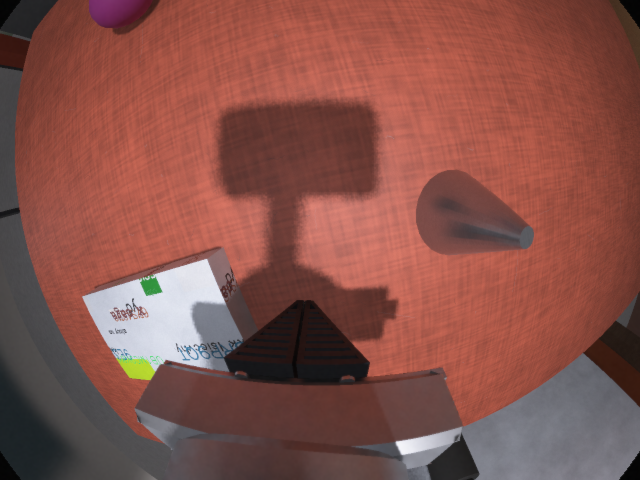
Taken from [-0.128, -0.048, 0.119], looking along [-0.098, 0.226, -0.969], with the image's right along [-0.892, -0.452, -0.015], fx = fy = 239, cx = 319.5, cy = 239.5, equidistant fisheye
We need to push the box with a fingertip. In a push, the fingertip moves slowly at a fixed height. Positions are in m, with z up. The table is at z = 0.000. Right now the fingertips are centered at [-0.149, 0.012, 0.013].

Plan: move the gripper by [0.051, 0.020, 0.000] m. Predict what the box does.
It slides, and turns counterclockwise by about 10° (seen from above).

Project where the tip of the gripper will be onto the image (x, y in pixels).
[206, 294]

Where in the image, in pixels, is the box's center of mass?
[160, 329]

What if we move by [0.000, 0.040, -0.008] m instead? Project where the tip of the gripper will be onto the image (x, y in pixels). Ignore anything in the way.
[278, 349]

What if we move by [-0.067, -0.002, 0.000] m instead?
[409, 345]
